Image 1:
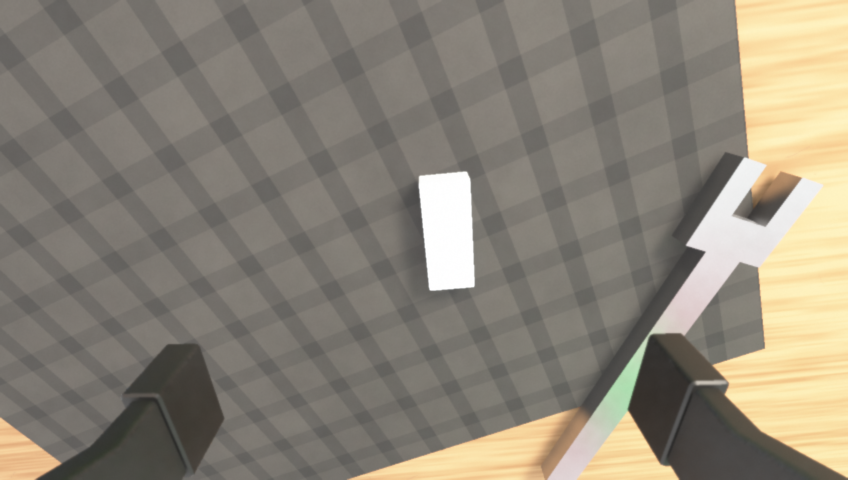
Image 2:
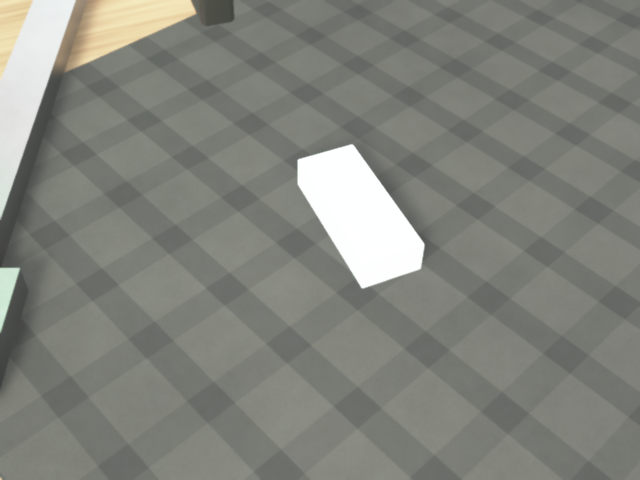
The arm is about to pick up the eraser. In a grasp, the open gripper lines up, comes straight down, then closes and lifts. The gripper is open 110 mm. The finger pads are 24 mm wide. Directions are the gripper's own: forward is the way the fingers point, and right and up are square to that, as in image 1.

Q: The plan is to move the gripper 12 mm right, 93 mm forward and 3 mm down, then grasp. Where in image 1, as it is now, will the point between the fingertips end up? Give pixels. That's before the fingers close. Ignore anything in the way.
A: (447, 238)

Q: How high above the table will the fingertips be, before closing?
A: 8 mm

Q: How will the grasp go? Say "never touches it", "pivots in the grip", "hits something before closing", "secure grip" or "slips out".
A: secure grip

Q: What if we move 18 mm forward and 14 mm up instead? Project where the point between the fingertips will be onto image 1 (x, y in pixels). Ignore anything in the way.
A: (424, 295)

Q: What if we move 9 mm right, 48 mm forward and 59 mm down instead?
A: (446, 395)

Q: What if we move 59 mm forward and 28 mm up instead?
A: (421, 202)

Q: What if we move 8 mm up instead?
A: (425, 355)
